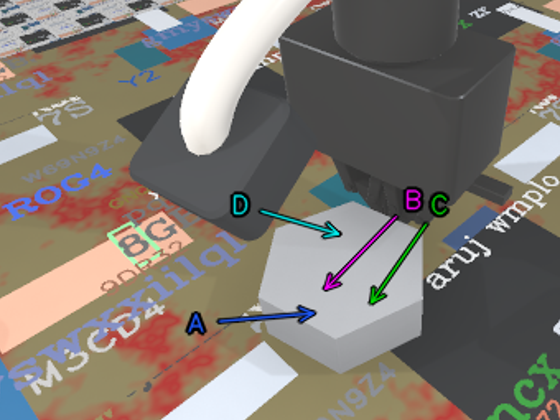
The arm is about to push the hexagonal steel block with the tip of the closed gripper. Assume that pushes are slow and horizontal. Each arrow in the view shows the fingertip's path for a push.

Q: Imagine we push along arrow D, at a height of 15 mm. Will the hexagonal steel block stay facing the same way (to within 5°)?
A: No.
